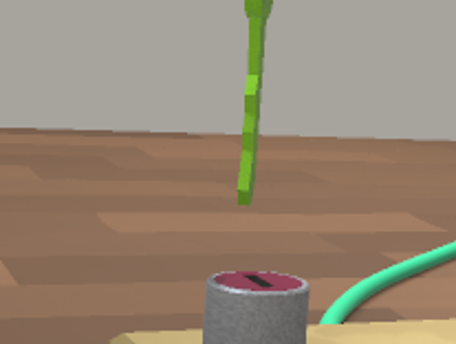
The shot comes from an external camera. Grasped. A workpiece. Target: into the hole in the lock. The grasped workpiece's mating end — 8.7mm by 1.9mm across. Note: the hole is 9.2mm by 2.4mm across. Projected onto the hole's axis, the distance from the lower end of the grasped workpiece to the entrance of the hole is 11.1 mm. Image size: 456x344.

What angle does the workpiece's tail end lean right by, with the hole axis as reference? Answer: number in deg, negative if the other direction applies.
0

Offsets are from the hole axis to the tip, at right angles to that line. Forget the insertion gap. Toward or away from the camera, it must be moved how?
Toward the camera

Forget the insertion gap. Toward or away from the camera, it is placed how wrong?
Too far away from the camera

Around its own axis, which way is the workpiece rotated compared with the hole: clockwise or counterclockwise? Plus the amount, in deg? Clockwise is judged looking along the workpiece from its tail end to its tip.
29° clockwise

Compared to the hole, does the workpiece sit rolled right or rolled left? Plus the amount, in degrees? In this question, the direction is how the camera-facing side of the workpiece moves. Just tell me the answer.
29° left
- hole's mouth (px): (258, 281)
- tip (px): (244, 204)
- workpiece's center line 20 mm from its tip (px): (253, 87)
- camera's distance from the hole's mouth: 23.6 cm
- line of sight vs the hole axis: 78°
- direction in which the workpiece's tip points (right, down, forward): [-0.08, 0.99, 0.07]
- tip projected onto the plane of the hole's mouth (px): (240, 268)
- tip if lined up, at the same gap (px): (263, 214)
